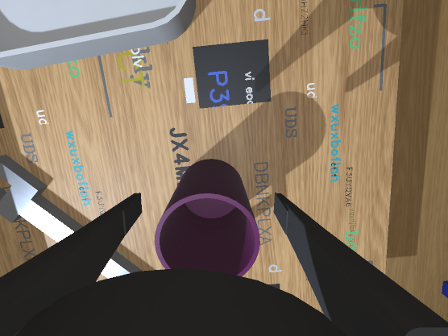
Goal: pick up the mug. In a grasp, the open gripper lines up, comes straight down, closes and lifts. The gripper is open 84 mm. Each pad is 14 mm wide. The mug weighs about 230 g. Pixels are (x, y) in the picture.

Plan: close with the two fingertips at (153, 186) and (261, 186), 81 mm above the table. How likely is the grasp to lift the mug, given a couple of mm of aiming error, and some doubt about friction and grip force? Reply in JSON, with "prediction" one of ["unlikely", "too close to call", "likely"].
{"prediction": "unlikely"}
